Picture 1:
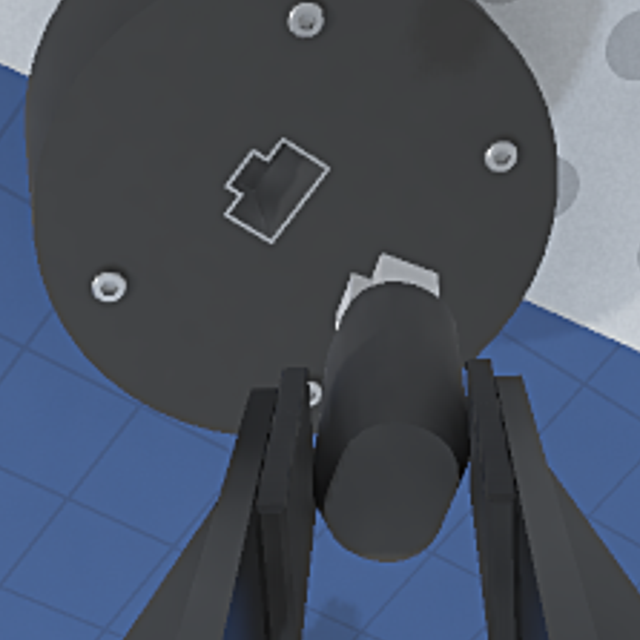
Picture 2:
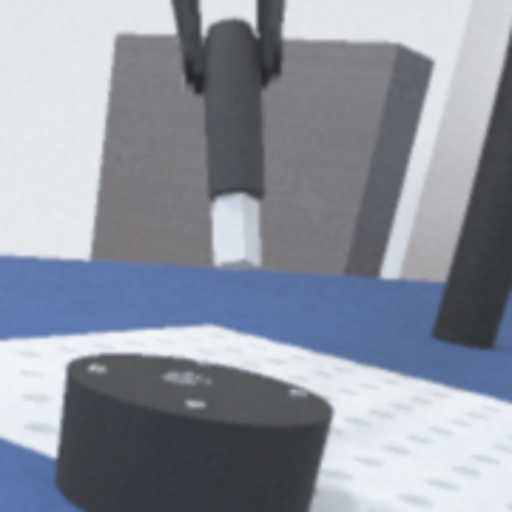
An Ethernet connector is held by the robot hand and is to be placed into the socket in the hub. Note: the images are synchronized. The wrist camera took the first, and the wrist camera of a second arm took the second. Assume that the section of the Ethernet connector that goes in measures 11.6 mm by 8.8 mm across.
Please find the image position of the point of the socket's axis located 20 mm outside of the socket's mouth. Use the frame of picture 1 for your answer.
(306, 265)

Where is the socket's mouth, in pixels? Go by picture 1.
(277, 191)

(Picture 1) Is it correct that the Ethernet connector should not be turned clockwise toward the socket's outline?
No

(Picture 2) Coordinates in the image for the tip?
(239, 265)

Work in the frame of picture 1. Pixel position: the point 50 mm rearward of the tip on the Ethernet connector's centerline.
(391, 487)

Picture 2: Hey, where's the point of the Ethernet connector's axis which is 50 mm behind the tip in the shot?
(230, 35)

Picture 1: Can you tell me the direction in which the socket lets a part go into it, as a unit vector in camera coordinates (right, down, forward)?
[-0.23, -0.54, 0.81]

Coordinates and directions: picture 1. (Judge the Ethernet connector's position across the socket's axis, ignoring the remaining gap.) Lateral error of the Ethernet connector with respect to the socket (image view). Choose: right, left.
Right

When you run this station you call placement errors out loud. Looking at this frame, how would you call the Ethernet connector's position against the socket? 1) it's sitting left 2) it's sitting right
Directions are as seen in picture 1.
2

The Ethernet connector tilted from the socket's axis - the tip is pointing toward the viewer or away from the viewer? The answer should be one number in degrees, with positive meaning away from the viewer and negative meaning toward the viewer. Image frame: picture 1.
17

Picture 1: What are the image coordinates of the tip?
(390, 309)

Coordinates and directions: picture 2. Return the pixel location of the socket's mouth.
(187, 379)

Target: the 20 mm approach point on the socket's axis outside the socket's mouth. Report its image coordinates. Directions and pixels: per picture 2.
(201, 299)

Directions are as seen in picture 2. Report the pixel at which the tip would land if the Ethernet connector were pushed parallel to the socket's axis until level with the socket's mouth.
(217, 385)

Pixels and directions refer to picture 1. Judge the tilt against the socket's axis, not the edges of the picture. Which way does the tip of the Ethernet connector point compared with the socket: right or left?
Right

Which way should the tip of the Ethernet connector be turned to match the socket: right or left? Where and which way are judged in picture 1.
Left

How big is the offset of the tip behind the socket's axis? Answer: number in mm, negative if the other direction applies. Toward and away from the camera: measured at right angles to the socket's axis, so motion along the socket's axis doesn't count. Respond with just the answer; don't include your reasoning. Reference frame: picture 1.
4.1

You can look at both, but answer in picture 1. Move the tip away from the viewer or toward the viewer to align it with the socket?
Toward

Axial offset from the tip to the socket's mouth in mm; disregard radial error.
29.3 mm

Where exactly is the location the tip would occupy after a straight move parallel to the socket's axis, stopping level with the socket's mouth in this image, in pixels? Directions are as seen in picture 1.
(337, 196)

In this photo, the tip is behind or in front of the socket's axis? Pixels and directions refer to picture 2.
In front

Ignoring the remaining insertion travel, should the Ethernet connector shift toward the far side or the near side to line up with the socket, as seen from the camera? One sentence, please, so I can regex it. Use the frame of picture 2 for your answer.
It should shift toward the far side.

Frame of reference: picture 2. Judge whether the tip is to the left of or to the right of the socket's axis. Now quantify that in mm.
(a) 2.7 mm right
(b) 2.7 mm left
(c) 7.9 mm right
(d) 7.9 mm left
c

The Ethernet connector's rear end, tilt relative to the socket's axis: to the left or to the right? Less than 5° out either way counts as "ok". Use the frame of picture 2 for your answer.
Left
